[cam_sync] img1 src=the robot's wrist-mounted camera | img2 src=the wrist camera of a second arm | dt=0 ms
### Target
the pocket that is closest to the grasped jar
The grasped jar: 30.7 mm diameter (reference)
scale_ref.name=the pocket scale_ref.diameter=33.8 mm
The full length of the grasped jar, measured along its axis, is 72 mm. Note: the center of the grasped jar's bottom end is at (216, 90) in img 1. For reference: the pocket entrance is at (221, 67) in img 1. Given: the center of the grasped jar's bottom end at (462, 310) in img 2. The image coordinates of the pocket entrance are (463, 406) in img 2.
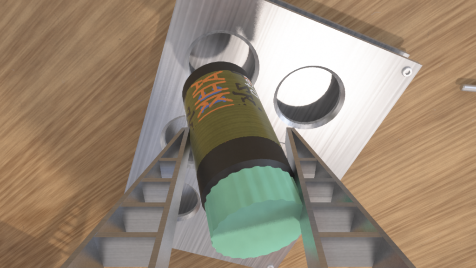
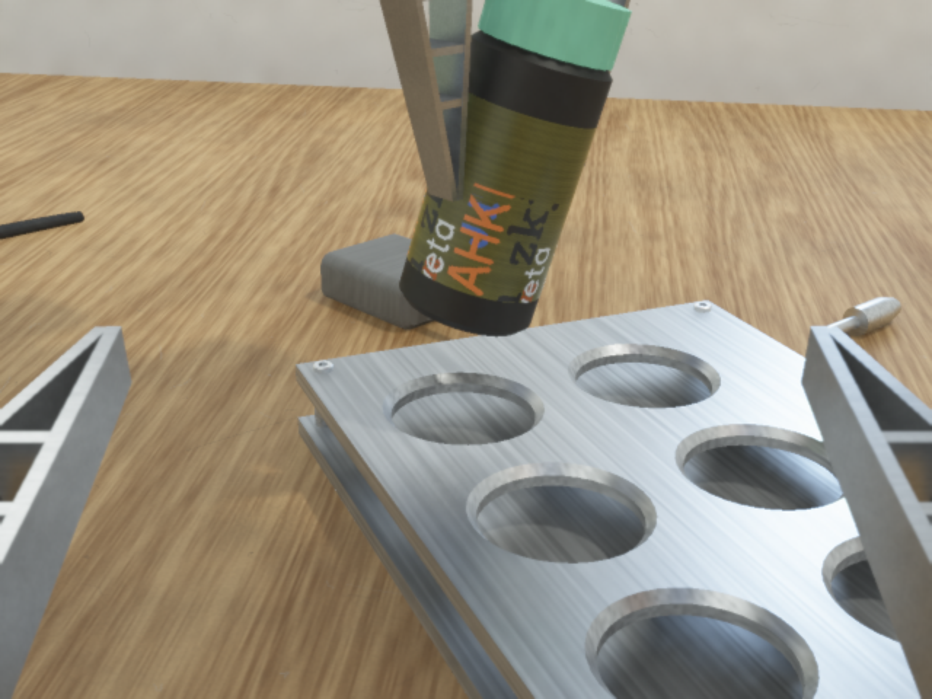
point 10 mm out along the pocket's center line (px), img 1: (221, 76)
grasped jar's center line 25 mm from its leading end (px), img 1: (228, 126)
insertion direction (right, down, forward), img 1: [0.00, -0.55, 0.84]
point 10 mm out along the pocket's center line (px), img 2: (464, 367)
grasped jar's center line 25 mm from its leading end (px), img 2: (495, 205)
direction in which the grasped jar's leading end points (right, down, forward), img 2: [-0.29, 0.89, 0.35]
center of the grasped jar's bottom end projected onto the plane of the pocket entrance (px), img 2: (460, 408)
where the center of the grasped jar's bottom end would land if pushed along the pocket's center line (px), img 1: (219, 68)

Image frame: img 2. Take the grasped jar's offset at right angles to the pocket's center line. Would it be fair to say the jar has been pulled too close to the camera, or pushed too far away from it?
pulled

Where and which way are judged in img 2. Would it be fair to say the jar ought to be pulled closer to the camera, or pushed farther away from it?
pushed

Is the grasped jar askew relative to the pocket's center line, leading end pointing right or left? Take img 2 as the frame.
left

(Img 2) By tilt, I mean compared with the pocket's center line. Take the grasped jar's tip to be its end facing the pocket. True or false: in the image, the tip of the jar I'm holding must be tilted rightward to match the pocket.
True

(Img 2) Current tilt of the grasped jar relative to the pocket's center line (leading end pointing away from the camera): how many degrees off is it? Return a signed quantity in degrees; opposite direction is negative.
-3

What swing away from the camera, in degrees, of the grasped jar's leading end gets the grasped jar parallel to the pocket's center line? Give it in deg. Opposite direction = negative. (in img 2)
+3
